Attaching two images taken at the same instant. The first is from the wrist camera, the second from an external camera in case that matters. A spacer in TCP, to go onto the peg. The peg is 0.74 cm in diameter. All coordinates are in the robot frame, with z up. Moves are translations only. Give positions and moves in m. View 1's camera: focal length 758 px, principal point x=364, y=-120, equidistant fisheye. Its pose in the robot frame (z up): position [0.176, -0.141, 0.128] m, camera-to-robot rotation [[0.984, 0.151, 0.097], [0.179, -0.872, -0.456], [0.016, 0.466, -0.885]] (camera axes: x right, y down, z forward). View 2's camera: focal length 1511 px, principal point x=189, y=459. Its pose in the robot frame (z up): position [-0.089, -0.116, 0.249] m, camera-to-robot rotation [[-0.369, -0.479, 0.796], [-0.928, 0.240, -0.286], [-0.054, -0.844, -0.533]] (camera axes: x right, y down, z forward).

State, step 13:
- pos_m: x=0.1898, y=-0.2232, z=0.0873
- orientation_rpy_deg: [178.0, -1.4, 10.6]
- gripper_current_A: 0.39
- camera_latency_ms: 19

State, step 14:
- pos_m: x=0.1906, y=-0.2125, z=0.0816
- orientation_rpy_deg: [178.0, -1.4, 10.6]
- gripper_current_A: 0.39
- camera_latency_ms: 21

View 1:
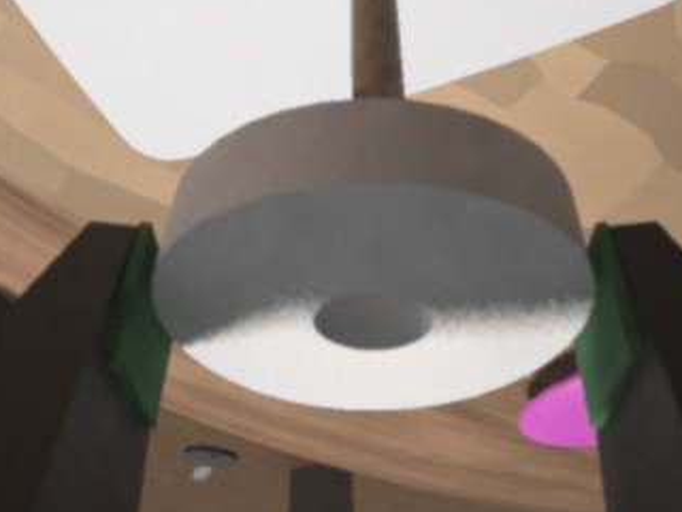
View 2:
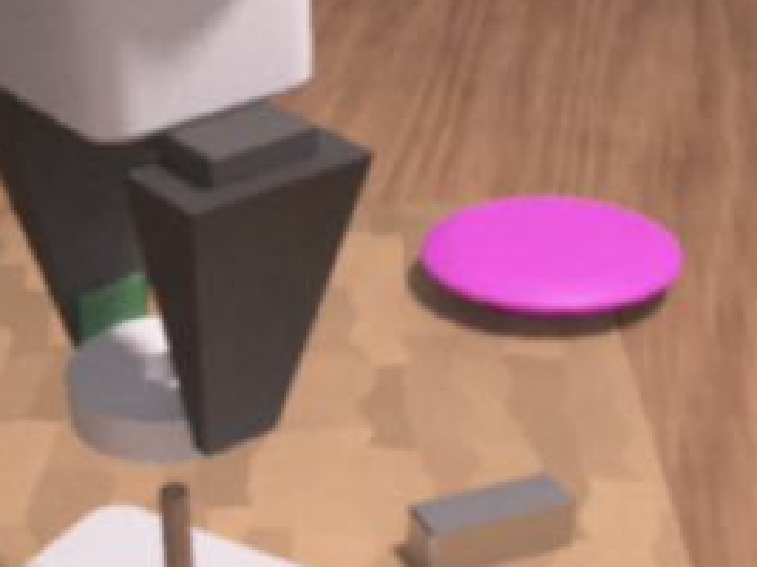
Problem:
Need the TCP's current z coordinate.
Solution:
0.0816 m

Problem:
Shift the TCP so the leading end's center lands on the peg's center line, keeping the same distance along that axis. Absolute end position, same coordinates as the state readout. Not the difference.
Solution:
x=0.1918, y=-0.2122, z=0.0816
